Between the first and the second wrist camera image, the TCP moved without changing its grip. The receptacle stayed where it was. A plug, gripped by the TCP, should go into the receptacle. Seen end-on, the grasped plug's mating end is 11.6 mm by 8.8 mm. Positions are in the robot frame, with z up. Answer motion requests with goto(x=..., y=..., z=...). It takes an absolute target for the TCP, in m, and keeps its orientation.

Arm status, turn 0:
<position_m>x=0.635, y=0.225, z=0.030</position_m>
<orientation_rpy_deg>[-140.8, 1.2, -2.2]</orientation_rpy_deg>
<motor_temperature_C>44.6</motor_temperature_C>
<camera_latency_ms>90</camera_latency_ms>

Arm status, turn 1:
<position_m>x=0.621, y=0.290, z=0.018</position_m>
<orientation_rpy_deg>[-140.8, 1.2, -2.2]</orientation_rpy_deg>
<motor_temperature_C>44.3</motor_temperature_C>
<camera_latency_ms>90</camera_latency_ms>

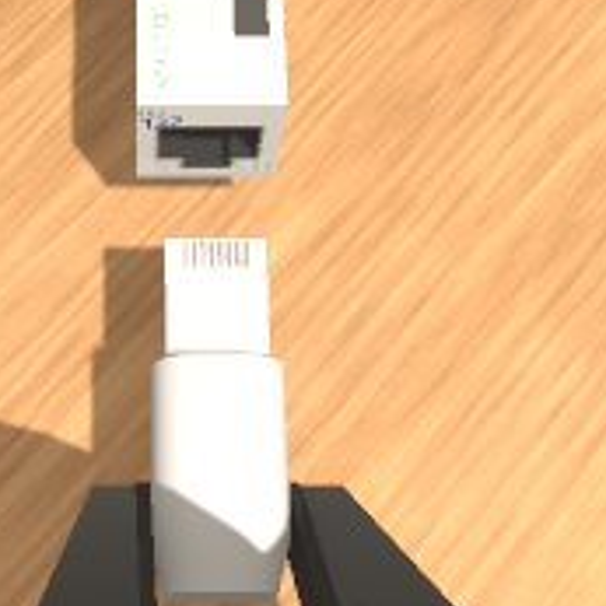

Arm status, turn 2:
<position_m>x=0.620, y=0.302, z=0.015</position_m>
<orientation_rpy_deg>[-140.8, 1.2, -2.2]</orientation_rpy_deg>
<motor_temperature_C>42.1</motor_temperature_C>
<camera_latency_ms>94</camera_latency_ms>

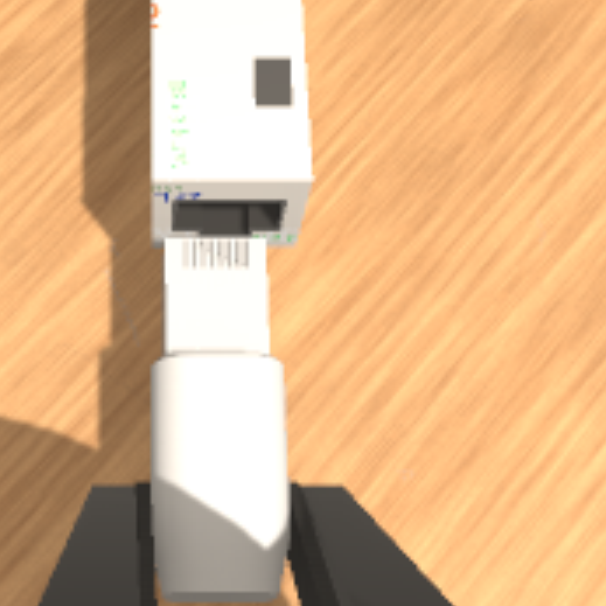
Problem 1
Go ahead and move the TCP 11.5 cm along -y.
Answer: goto(x=0.620, y=0.187, z=0.015)

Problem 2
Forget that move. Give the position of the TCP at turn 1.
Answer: x=0.621, y=0.290, z=0.018
